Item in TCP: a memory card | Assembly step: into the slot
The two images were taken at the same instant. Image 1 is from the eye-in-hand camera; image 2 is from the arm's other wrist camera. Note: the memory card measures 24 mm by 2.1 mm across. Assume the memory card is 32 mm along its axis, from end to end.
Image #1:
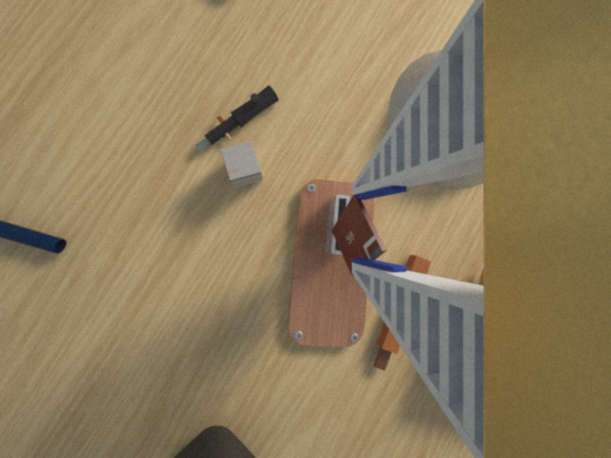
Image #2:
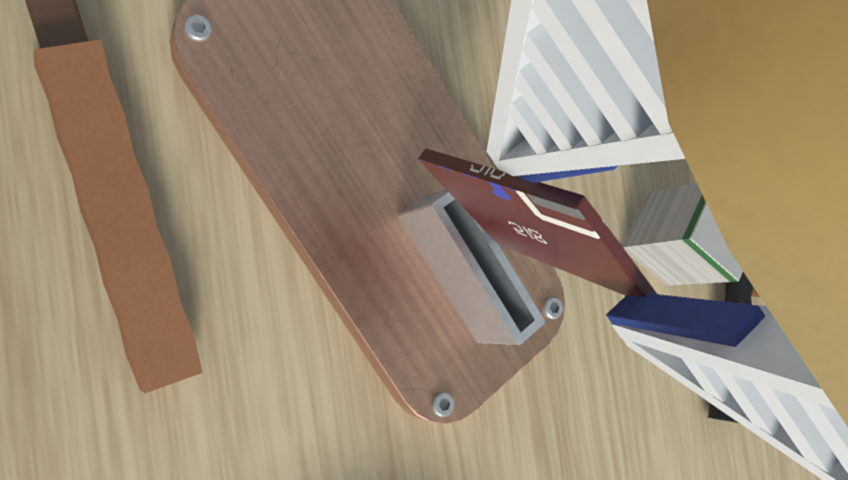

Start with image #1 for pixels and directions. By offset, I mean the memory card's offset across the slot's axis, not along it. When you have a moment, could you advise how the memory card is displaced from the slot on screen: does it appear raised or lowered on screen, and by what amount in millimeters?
Lowered, 13 mm

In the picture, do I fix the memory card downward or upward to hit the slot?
Fix it upward in the picture.

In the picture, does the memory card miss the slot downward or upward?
It misses downward in the picture.

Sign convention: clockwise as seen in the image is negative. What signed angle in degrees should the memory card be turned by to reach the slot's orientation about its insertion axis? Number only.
-22

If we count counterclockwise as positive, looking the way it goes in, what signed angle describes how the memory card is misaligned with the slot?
22°

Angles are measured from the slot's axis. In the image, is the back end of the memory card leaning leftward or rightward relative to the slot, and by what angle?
Rightward, 3°

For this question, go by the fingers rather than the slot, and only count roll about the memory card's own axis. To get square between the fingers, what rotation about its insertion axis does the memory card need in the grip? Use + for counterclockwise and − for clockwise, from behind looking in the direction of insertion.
-16°

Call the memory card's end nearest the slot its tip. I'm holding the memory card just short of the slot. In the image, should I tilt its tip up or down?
Up

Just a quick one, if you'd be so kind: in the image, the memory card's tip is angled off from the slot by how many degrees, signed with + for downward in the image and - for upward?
+24°
